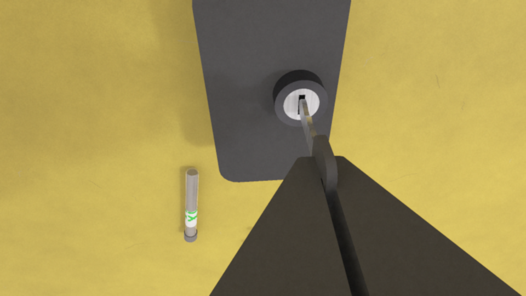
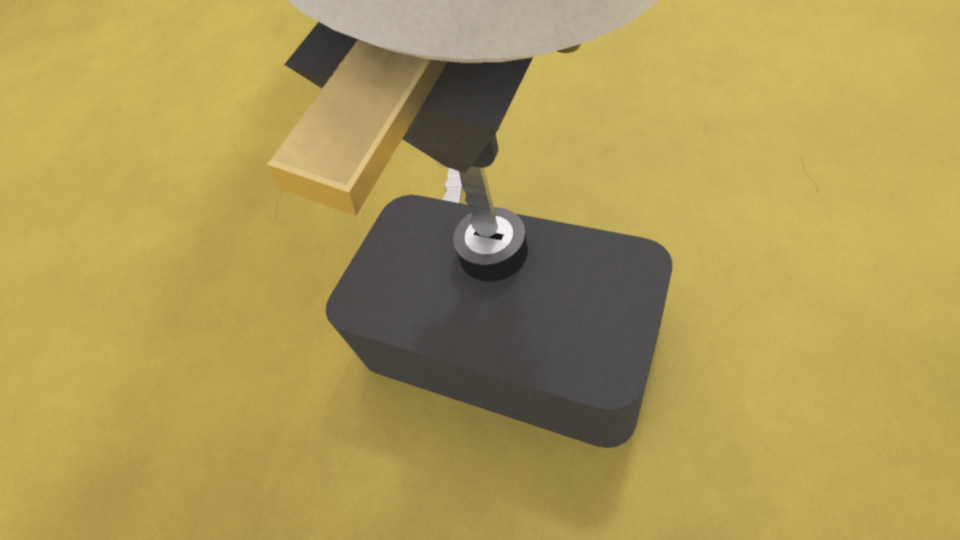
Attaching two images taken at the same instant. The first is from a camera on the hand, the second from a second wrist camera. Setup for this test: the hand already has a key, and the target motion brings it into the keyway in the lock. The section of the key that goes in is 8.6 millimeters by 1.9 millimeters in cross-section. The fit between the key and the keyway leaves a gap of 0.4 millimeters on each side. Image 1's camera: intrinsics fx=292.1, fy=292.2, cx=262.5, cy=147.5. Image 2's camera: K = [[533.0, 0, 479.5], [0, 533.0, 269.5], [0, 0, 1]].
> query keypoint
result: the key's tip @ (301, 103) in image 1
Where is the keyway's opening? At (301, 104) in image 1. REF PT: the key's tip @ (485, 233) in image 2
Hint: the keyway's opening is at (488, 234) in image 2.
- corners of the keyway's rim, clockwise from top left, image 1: (298, 94), (305, 94), (303, 114), (297, 114)
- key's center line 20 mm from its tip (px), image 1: (310, 132)
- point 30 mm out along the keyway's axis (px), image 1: (316, 153)
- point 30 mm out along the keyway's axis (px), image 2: (470, 162)
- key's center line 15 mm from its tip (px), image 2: (476, 200)
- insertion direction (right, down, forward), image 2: [0.17, 0.56, 0.81]
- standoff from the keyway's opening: 0.2 mm
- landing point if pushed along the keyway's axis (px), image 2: (485, 234)
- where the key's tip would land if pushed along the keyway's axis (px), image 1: (301, 102)
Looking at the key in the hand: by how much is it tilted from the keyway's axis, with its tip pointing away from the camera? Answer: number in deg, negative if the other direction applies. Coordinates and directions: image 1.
0
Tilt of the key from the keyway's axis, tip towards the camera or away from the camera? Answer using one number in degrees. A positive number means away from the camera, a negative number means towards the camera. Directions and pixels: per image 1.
0
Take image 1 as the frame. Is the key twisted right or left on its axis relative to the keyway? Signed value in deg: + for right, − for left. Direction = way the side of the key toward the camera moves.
0
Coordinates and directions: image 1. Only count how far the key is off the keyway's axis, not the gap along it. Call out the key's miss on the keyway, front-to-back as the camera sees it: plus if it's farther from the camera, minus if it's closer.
-0.9 mm
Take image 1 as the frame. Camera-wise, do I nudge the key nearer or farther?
farther
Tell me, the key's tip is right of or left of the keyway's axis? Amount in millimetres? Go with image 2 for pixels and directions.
left, 0.8 mm
